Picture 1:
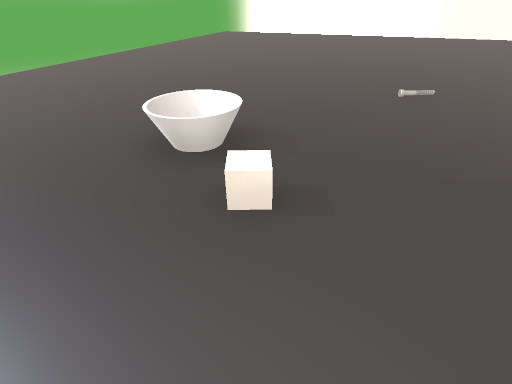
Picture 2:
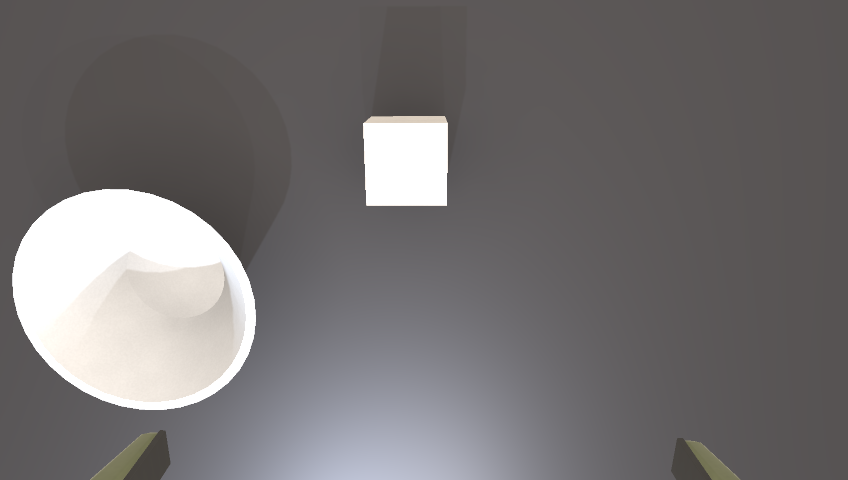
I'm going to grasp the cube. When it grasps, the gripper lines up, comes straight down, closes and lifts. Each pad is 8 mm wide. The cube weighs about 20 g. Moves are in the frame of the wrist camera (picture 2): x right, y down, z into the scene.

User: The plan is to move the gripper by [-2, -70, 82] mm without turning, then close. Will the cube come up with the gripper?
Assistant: Yes

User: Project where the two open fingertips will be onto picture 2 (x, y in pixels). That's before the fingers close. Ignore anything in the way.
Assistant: [276, 155] and [559, 160]

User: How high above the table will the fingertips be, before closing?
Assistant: 22 mm
